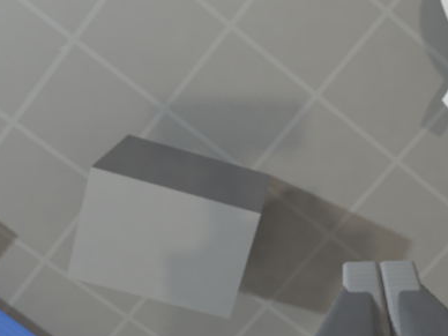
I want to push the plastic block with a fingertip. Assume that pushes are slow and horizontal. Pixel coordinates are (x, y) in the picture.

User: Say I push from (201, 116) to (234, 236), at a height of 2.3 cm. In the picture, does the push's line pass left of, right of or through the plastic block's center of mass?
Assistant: Right of it

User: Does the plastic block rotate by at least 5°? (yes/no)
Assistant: yes
